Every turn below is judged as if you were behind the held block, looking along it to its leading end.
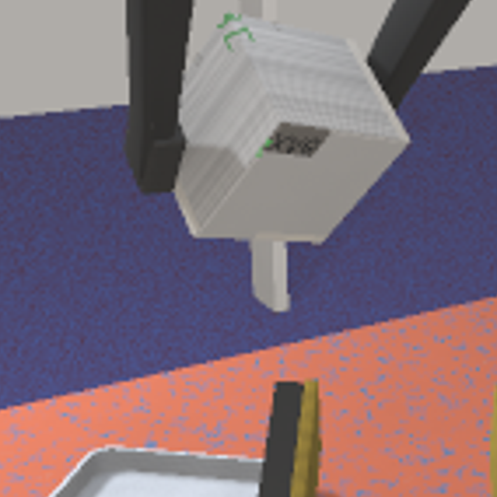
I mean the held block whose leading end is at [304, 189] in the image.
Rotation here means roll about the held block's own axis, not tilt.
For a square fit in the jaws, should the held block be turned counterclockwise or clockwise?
Clockwise
